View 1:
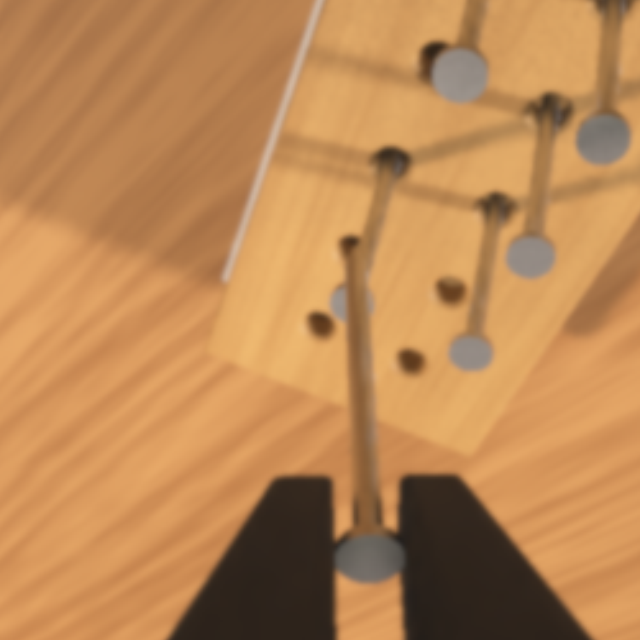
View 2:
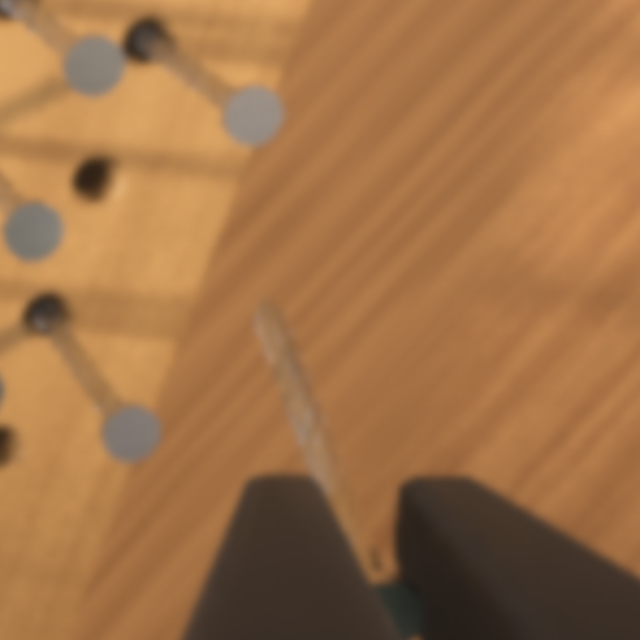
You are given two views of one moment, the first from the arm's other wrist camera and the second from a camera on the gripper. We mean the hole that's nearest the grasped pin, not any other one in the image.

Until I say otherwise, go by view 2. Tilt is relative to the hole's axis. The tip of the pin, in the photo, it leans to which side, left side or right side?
right

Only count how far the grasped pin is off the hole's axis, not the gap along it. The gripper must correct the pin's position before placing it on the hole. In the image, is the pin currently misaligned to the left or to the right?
To the right

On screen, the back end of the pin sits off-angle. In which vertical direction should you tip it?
Up
